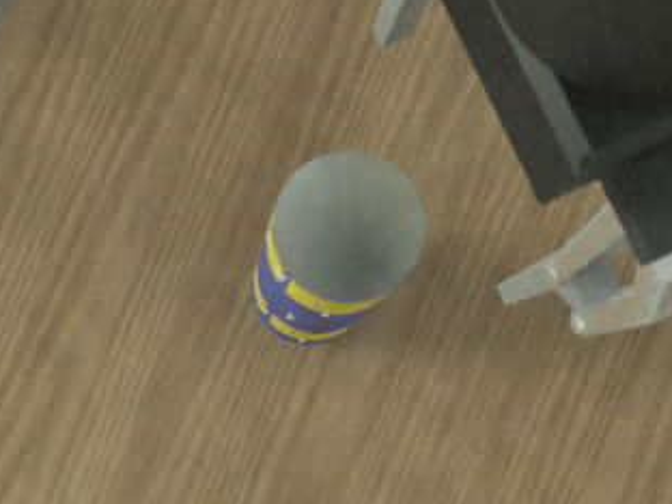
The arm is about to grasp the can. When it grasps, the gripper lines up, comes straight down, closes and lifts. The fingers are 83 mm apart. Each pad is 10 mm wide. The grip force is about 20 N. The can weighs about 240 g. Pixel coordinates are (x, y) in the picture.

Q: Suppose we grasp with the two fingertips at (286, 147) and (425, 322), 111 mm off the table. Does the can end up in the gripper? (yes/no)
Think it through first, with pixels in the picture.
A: Way in: clear.
The fingers overlap it by 23 mm from their tips.
Width at the pads: 52 mm
Once gripped, the pads press on it head-on.
Weight: about 240 g
Center of mass: (324, 263), 6 mm horizontally from the middle of where it's gripped
The pads can hold that.
Answer: yes
